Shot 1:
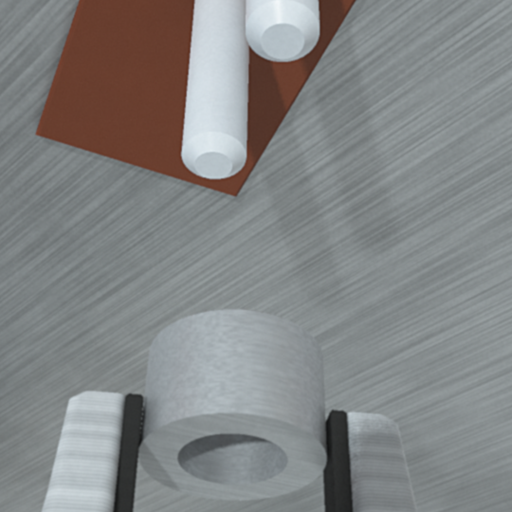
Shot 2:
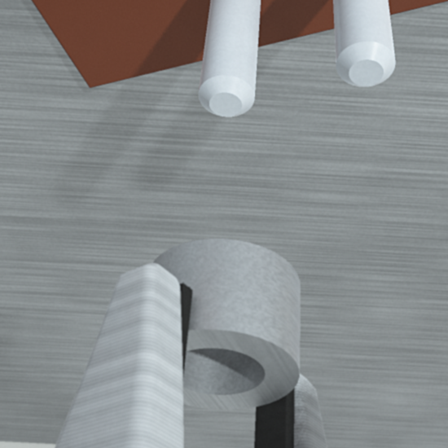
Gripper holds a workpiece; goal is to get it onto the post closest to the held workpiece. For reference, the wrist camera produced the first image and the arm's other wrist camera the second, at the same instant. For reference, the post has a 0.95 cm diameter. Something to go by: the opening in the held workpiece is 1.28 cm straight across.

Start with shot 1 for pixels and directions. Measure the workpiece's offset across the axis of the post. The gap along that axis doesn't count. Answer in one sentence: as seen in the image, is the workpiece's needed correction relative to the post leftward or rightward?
Its needed correction is leftward.
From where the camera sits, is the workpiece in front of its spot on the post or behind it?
behind
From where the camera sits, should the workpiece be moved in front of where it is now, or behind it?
in front
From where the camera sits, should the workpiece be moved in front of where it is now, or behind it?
in front
